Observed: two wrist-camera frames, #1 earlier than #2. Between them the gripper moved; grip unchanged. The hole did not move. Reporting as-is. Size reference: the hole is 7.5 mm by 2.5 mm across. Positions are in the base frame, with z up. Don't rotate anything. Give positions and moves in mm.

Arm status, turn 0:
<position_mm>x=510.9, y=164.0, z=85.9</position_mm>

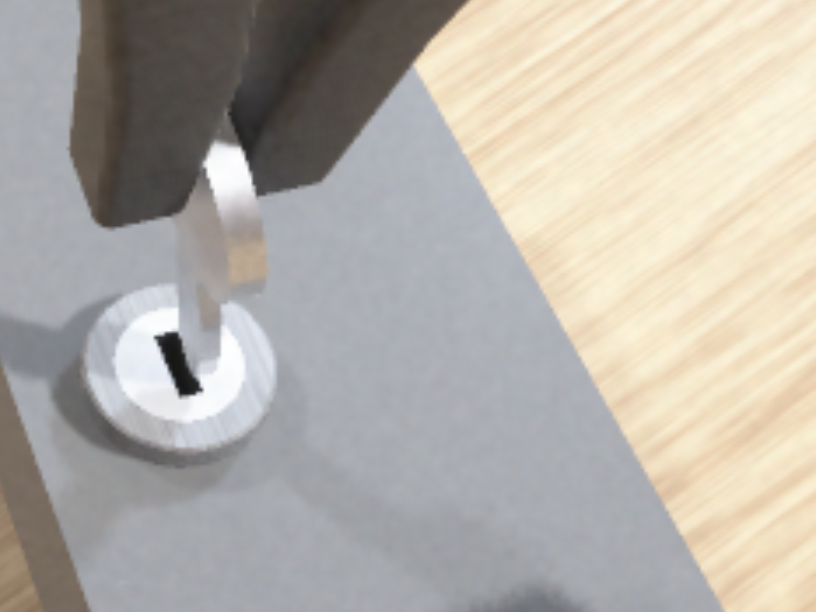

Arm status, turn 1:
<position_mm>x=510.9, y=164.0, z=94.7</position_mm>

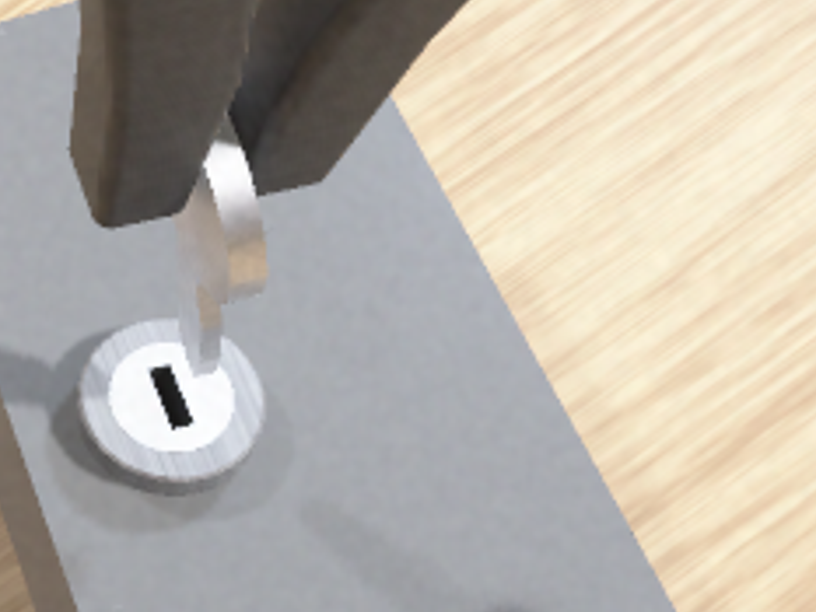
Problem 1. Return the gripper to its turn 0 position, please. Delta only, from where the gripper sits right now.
x=0.0, y=0.0, z=-8.8

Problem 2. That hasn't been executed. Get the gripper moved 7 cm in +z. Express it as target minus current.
x=0.0, y=0.0, z=70.0
